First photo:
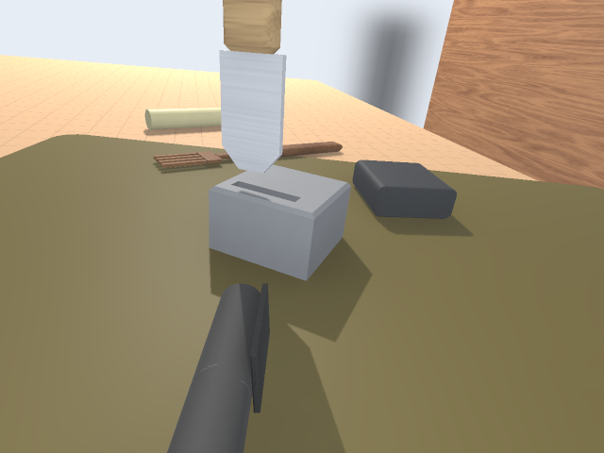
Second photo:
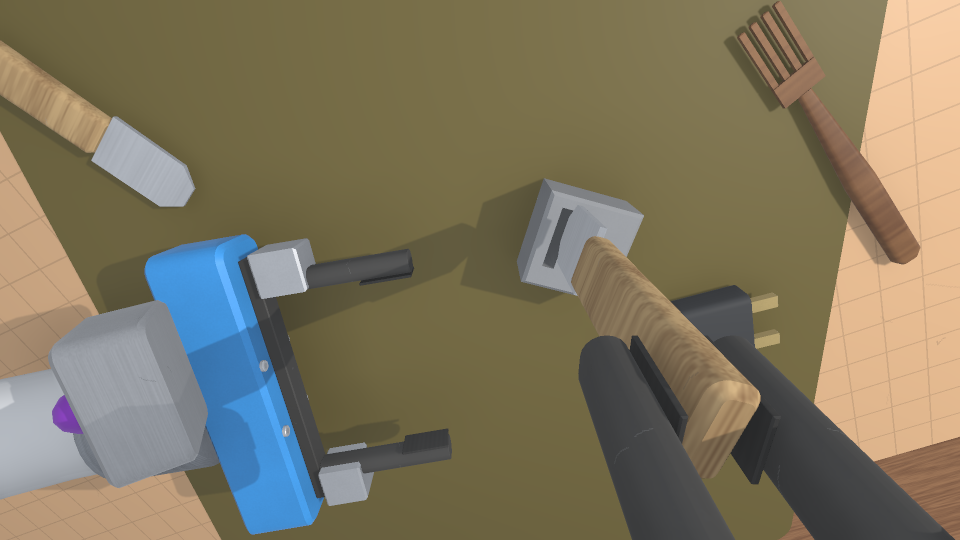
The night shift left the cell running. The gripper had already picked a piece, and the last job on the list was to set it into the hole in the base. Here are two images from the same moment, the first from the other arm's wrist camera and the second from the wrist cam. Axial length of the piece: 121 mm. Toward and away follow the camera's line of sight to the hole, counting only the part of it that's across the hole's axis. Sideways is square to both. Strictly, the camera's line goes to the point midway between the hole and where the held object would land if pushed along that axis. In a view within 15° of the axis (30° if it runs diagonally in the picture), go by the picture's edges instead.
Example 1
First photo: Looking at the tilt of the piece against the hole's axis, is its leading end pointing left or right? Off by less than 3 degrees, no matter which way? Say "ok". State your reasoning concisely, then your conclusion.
Leading end at (251, 170)
50 mm back along its center line: (252, 19)
If it were straight, that would be at (257, 20)
The difference has a component of 5.9 px left
At about 3.19 px/mm, that's 5.9 / 3.19 = 1.8 mm
Its tail end leans asin(1.8 / 50) = 2° that way, so its leading end points right
Answer: ok
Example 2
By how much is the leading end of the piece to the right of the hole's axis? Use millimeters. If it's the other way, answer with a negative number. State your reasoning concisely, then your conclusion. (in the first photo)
Leading end at (251, 170), hole at (265, 191)
Gap along the axis ≈ 6.4 mm
Pushed straight in, it lands at (250, 186)
Its miss has a component of 15.1 px left
Scale that way ≈ 2.66 px/mm
Offset = 15.1 / 2.66 = 5.7 mm
Answer: -5.7
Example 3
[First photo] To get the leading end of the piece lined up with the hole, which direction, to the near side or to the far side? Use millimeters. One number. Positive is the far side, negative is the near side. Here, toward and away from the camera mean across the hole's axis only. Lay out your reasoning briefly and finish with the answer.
The first photo: leading end at (251, 170), hole at (265, 191)
The second photo: leading end at (566, 229), hole at (557, 239)
Let g be the gap along the axis, d the offset away from the first photo's camera, and s the offset to the right in the first photo
s ≈ -5.7 mm
In the first photo it looks 7.1 mm out along the axis: 0.93 g + 0.37 d + 0.01 s = 7.1
In the second photo it looks 4.6 mm across the axis (right is positive): 0.97 d - 0.25 s = 4.6
Solving: g = 6.4 mm, d = 3.3 mm
Answer: -3.3
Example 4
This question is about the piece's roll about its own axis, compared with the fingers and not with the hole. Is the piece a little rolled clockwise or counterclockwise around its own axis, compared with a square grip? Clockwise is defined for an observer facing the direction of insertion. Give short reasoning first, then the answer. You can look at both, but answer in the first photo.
Across its leading end, its midline runs from (239, 168) to (263, 173)
Square in the fingers, that would run from (237, 169) to (264, 172)
So it's rolled about 16° clockwise
Answer: clockwise
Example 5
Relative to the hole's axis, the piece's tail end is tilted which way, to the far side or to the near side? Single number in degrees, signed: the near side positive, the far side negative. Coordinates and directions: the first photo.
-1
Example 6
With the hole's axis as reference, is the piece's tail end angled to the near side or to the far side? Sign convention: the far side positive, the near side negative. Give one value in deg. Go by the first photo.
1
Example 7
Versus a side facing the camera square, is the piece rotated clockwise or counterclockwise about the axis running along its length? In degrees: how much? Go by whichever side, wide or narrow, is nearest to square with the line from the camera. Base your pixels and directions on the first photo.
31 degrees clockwise
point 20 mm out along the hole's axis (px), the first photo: (268, 138)
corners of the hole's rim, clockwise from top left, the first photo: (230, 184), (238, 180), (301, 197), (295, 202)
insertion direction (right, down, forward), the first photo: [-0.10, 0.89, 0.44]
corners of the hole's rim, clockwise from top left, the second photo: (562, 207), (574, 210), (553, 268), (542, 265)
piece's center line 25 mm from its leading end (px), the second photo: (579, 248)
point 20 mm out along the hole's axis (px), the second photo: (566, 255)
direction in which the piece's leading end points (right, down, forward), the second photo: [-0.01, -0.35, 0.94]
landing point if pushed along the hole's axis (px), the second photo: (563, 224)
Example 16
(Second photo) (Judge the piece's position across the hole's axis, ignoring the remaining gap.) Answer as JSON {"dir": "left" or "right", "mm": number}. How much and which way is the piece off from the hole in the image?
{"dir": "right", "mm": 4.8}
